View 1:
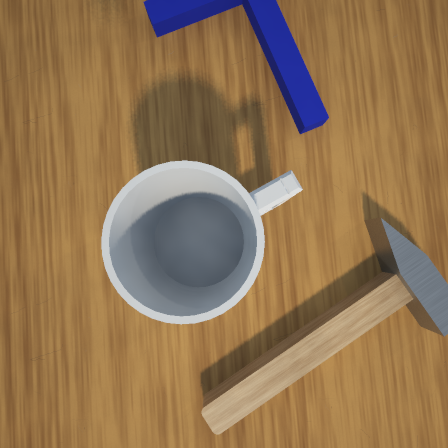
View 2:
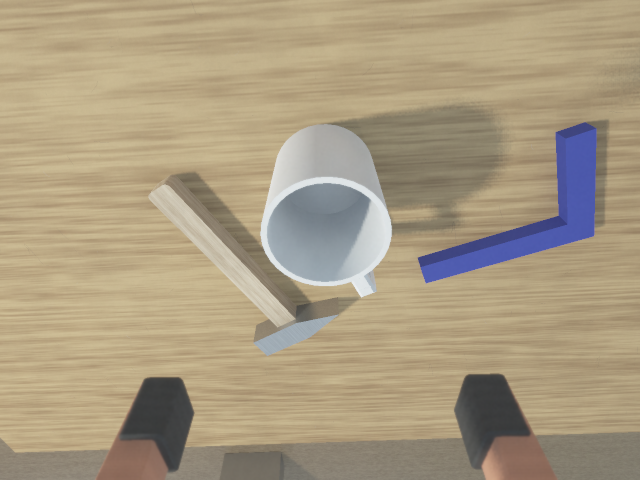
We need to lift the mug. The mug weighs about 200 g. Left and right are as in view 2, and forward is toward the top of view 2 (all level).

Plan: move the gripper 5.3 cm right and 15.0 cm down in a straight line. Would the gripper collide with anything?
Yes.
